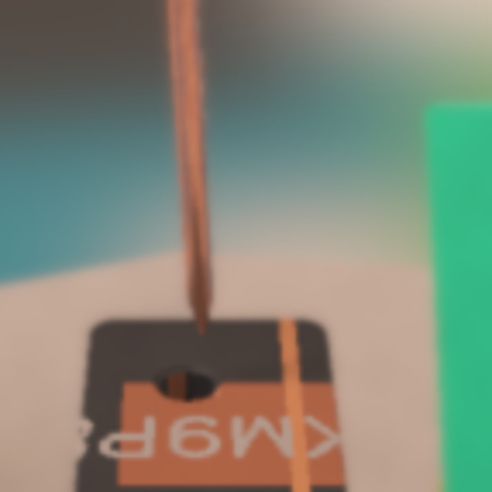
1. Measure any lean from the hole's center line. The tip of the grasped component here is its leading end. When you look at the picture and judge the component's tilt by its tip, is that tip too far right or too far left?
The tip is too far right.
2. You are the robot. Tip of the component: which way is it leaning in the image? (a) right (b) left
a
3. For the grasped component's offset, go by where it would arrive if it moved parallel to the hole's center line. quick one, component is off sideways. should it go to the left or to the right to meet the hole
to the left
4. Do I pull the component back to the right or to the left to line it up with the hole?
left
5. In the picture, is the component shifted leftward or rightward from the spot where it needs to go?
It's shifted rightward.
